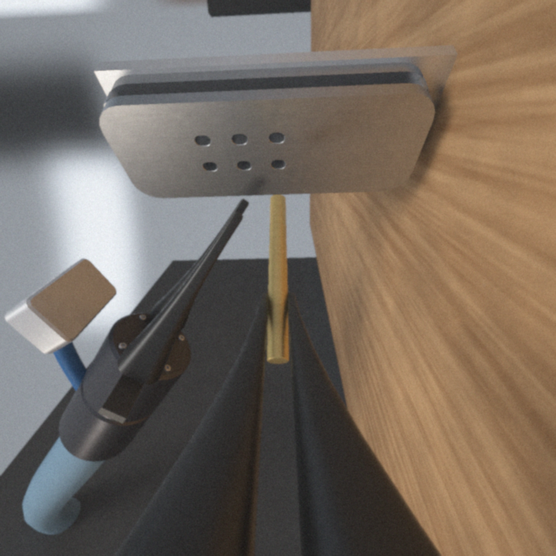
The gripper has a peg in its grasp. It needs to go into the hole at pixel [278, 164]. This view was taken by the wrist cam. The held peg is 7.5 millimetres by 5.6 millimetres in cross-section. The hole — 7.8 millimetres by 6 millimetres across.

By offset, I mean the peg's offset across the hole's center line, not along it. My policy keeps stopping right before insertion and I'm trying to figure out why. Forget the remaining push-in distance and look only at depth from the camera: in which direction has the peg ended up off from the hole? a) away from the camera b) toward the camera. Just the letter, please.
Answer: b

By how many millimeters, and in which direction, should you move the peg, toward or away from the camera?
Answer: 6.2 mm away from the camera

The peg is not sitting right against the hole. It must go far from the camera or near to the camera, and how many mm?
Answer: Far from the camera, by 6.2 mm.

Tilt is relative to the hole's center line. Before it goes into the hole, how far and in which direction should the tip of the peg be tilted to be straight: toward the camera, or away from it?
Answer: 5° toward the camera
